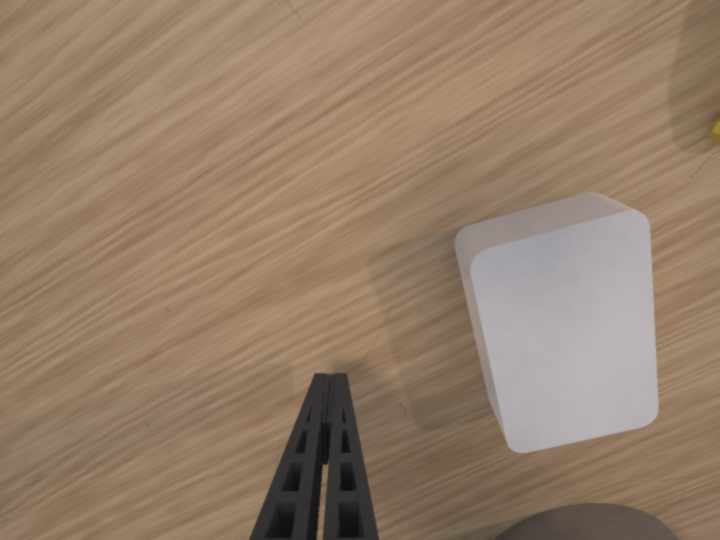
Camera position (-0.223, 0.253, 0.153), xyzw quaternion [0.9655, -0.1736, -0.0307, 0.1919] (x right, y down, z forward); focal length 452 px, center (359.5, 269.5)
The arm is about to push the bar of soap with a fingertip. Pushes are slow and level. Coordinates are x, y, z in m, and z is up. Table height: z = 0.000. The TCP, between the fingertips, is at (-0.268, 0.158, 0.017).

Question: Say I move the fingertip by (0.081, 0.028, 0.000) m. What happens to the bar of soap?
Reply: It slides, and turns clockwise by about 30° (seen from above).

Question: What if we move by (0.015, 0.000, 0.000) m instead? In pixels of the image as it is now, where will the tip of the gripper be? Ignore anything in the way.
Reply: (369, 381)

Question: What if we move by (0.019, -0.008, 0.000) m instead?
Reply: (388, 395)
